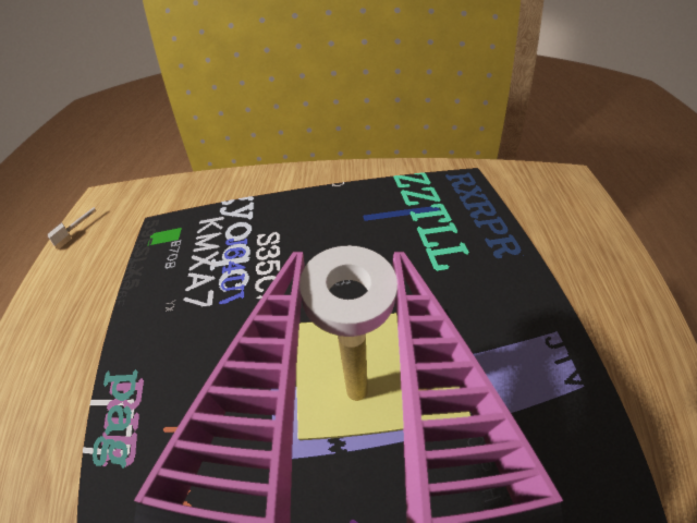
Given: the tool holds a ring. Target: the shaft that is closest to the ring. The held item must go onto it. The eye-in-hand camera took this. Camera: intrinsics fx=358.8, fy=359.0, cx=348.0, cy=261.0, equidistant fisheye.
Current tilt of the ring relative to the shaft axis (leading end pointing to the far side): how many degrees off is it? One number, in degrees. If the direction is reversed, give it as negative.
2
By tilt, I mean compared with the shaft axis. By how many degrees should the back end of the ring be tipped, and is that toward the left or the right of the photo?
3°, toward the left.
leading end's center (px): (348, 296)
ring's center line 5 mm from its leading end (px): (348, 287)
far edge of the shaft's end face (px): (350, 323)
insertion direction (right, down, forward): [0.06, 0.68, 0.73]
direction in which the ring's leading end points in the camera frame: [0.00, 0.66, 0.75]
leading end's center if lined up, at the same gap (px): (347, 297)
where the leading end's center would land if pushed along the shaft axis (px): (352, 333)
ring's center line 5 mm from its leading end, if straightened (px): (347, 287)
